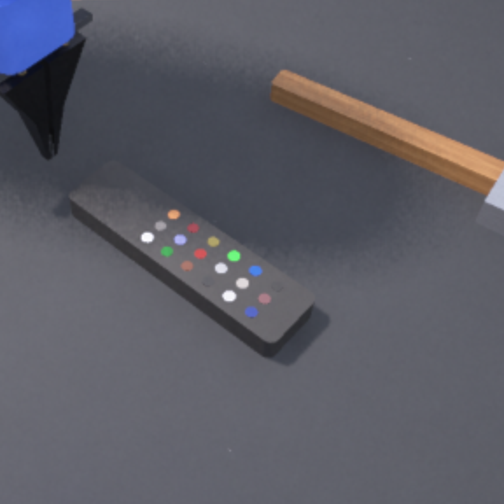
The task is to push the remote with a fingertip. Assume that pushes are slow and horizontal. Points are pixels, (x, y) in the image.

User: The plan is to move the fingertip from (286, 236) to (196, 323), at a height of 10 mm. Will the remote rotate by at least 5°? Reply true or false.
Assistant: true
